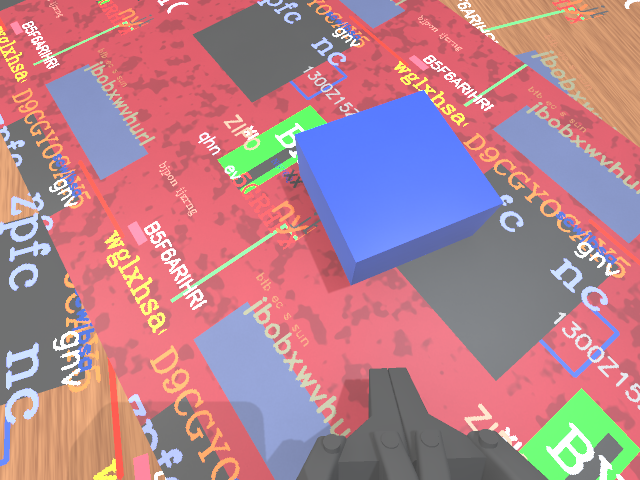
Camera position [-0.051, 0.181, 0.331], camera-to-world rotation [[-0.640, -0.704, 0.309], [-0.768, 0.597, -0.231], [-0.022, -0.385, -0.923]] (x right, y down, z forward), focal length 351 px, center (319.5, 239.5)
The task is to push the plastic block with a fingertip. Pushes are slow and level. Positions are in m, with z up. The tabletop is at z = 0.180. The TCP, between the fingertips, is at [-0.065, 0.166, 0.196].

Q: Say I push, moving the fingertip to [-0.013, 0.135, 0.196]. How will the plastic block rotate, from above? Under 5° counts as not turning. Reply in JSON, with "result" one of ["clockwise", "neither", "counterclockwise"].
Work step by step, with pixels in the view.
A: The push goes from [386, 391] to [353, 234].
In the view, it goes mostly up.
The center of mass is at [387, 187].
The push's line passes left of the center of mass.
Pushing up, left of the center of mass, turns it clockwise.
Answer: {"result": "clockwise"}

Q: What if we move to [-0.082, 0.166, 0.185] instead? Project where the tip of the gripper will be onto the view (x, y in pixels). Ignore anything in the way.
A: [414, 428]
